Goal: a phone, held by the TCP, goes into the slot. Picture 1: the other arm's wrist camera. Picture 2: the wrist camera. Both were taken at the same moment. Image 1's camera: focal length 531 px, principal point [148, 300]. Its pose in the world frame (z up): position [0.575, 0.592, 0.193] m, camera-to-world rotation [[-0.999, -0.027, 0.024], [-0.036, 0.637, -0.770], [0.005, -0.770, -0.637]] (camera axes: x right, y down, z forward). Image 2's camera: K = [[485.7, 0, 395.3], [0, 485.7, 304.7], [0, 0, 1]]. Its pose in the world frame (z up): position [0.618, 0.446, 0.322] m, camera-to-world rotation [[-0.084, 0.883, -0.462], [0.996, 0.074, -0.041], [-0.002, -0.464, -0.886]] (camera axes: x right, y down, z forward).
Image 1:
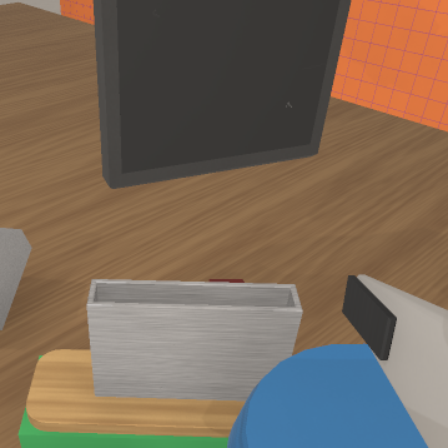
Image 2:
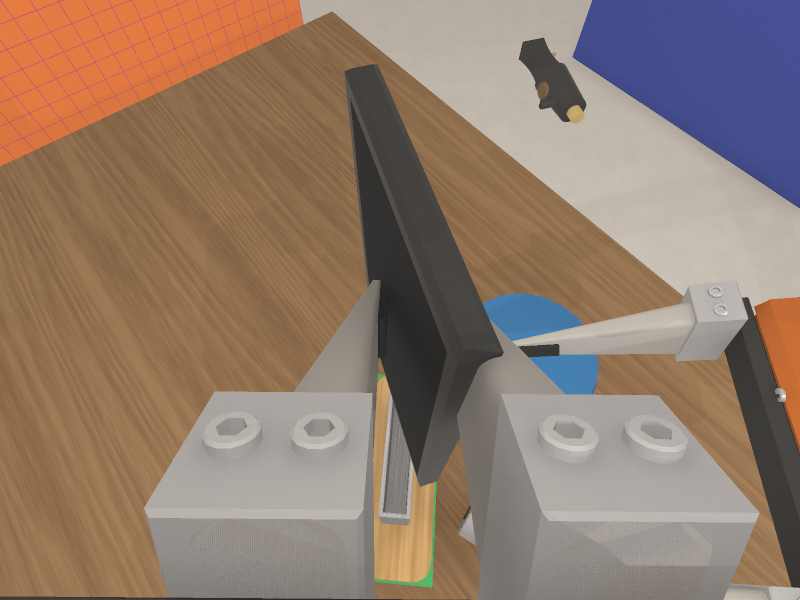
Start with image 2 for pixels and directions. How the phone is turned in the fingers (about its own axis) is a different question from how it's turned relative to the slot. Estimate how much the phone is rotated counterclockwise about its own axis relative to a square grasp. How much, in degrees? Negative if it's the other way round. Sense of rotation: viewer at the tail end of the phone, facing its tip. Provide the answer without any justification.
17
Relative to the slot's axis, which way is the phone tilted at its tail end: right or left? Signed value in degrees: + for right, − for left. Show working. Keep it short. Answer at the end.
Tip at [402, 403]
50 mm back along its center line: [404, 360]
If it were straight, that would be at [404, 360]
The difference has a component of 0.0 px right
At about 3.04 px/mm, that's 0.0 / 3.04 = 0.0 mm
Its tail end leans asin(0.0 / 50) = 0° that way
=> 0
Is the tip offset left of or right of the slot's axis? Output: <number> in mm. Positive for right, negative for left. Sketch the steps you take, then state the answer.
Tip at [402, 403], slot at [400, 437]
Gap along the axis ≈ 48.2 mm
Pushed straight in, it lands at [401, 430]
Its miss has a component of 1.1 px right
Scale that way ≈ 1.98 px/mm
Offset = 1.1 / 1.98 = 0.6 mm
=> 0.6
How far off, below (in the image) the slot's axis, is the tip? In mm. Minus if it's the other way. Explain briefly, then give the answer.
Tip at [402, 403], slot at [400, 437]
Gap along the axis ≈ 48.2 mm
Pushed straight in, it lands at [401, 430]
Its miss has a component of 6.4 px up in the image
Scale that way ≈ 1.99 px/mm
Offset = 6.4 / 1.99 = 3.2 mm
=> -3.2
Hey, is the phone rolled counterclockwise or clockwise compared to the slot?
counterclockwise
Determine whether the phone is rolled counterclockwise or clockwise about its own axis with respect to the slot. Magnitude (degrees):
counterclockwise, 22°
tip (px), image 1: [214, 169]
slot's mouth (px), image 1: [193, 293]
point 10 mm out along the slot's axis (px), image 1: [195, 271]
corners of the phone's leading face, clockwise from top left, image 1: [108, 182], [302, 151], [310, 156], [113, 189]
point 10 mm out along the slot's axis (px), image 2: [400, 432]
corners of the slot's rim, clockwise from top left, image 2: [395, 370], [416, 371], [406, 514], [382, 511]
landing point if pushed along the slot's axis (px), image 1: [202, 294]
